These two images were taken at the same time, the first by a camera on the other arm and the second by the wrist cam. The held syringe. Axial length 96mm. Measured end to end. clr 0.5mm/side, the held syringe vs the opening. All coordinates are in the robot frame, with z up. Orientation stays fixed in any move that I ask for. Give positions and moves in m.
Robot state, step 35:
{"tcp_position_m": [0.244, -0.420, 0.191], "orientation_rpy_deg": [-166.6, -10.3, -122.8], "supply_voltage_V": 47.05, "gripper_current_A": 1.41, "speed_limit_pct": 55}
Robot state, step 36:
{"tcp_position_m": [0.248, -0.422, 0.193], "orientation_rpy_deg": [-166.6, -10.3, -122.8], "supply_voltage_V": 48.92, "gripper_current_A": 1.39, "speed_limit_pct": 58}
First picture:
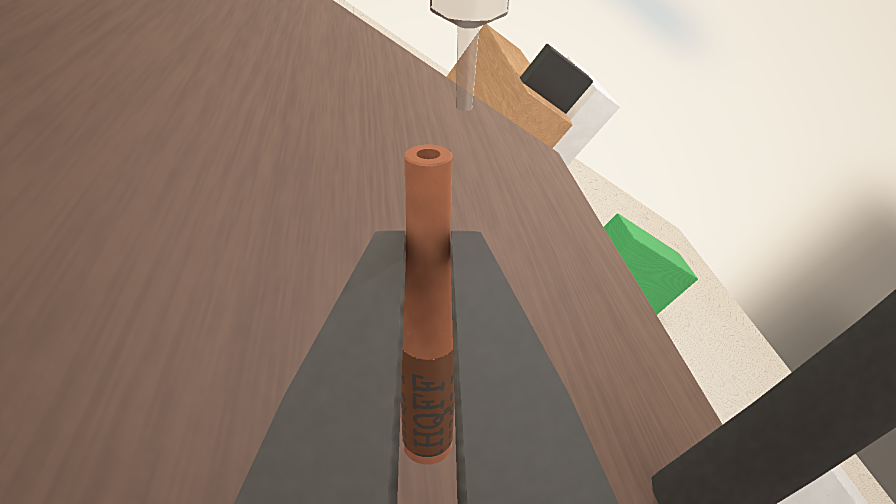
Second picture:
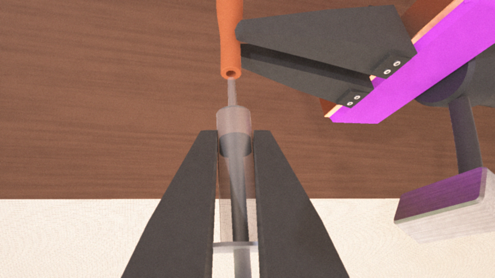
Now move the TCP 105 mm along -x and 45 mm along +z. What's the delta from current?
[-0.105, 0.000, 0.045]
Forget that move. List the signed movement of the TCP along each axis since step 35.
[0.004, -0.002, 0.002]
